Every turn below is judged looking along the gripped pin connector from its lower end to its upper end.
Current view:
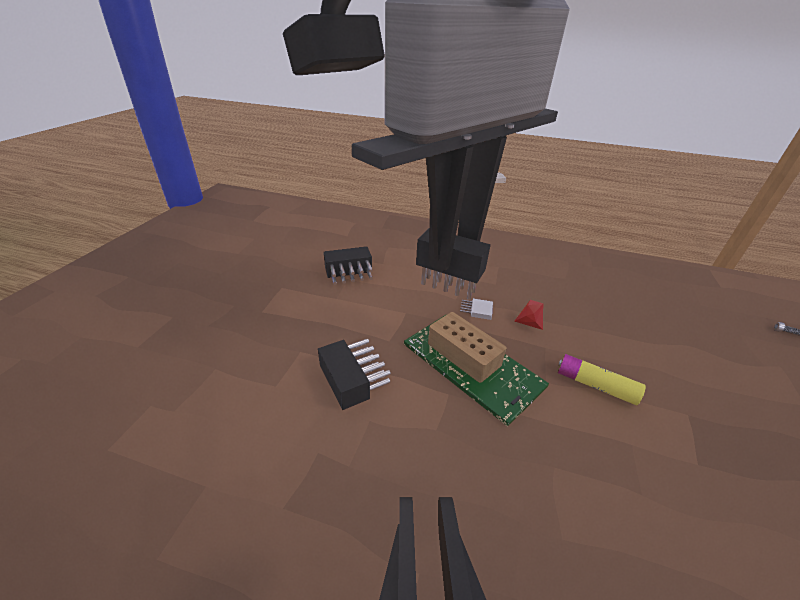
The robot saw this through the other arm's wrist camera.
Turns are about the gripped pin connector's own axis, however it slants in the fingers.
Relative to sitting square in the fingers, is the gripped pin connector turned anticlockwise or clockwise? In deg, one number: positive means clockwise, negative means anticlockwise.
20

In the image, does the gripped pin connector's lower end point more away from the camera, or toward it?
away

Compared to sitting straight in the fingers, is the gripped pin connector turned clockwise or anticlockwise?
clockwise
